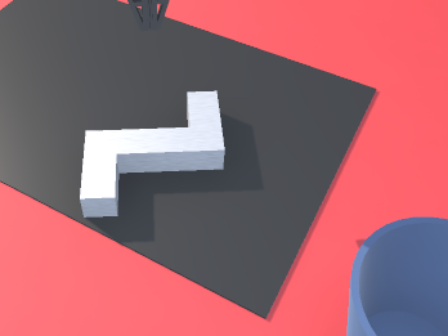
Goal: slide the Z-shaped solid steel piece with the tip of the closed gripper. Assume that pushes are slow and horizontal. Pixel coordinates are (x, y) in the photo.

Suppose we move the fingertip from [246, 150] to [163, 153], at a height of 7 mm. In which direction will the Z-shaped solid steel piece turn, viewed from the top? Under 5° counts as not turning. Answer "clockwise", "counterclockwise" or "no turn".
no turn
